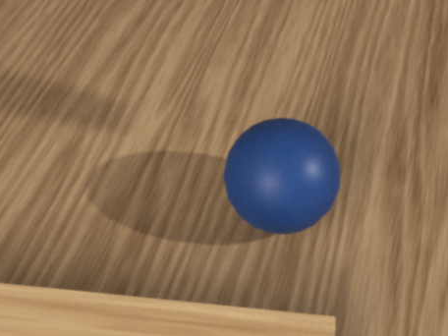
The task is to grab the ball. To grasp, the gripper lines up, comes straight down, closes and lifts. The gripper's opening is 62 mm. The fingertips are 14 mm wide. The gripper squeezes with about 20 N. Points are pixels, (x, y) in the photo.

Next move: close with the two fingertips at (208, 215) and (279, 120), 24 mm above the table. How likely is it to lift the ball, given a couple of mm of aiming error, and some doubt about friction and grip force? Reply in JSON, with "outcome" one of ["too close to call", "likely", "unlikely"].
{"outcome": "too close to call"}
